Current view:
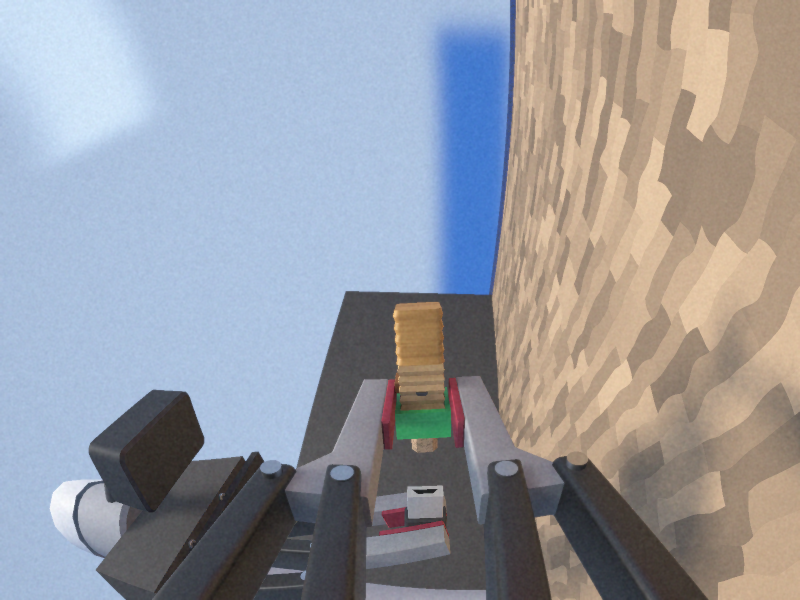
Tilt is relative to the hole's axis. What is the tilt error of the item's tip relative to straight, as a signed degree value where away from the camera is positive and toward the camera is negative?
-2°
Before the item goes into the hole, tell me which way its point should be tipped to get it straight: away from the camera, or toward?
Away
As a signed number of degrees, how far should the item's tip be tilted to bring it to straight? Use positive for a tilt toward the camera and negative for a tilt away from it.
-2°
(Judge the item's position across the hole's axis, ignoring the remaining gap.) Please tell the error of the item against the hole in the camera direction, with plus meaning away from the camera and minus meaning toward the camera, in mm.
+4.5 mm
